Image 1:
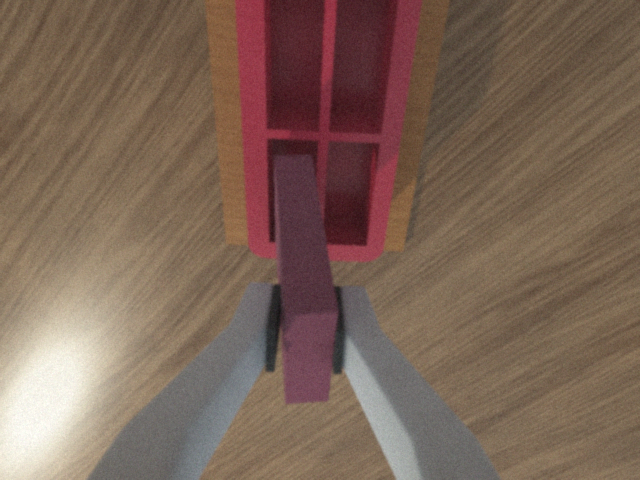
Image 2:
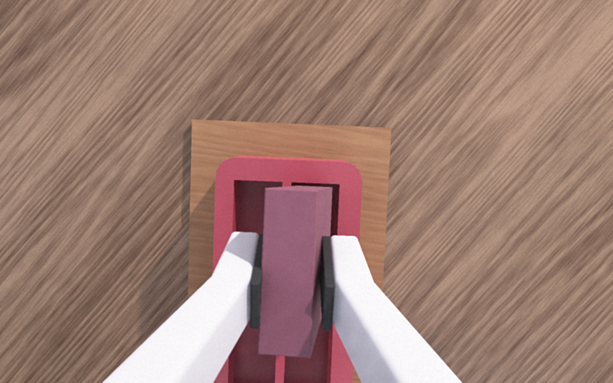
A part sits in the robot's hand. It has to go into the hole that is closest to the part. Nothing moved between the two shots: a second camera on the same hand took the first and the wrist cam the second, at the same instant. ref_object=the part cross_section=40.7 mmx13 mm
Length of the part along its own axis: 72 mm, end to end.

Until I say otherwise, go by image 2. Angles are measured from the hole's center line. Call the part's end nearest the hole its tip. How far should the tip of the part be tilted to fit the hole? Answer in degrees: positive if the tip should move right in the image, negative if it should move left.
-6°
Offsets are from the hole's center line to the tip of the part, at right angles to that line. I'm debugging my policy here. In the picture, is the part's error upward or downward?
Upward
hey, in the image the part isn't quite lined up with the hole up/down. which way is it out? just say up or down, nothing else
up
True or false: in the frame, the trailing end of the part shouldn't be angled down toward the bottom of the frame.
False
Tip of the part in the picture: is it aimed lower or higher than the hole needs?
lower
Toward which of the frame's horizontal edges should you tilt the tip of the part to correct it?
Toward the top edge
